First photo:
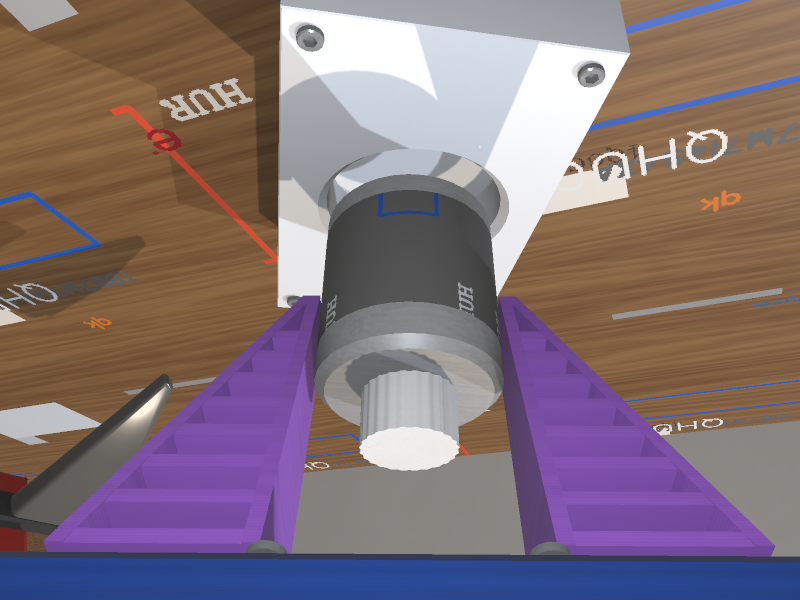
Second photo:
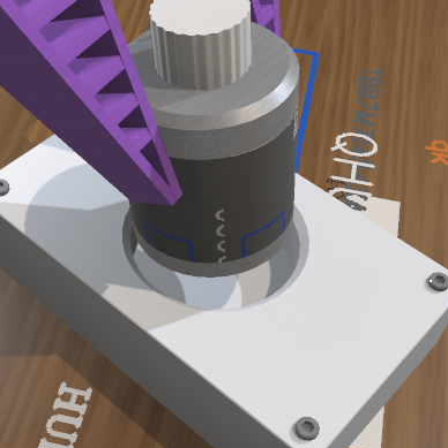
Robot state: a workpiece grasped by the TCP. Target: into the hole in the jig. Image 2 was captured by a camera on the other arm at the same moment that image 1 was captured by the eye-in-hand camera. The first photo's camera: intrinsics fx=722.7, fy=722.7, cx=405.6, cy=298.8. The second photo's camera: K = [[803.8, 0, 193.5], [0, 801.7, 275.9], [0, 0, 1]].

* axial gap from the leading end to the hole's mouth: 4.8 mm
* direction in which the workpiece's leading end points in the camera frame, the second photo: [0.06, 0.66, 0.75]
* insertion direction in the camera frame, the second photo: [-0.05, 0.60, 0.80]
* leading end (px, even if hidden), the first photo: [409, 227]
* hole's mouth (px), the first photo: [413, 212]
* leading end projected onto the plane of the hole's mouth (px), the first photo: [409, 211]
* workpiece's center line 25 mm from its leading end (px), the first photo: [409, 311]
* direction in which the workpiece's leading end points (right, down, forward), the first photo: [0.00, -0.80, 0.60]
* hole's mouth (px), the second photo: [216, 234]
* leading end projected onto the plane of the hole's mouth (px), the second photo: [212, 236]
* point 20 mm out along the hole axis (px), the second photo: [222, 178]

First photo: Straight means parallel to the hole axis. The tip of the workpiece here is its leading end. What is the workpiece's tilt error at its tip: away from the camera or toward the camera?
The tip is off by 7.8° away from the camera.
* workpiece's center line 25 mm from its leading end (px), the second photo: [208, 143]
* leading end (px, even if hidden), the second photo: [213, 223]

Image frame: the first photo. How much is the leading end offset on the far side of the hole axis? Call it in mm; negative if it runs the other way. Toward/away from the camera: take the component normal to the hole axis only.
-0.5

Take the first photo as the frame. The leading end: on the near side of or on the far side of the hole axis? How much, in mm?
near side, 0.5 mm

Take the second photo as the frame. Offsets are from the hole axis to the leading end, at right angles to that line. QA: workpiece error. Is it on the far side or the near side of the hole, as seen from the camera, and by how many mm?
Near side, 0.6 mm

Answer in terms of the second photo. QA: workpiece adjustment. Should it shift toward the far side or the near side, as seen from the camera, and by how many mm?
Far side, 0.6 mm

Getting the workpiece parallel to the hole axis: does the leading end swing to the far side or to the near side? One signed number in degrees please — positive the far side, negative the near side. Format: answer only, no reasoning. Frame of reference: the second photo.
+3.7
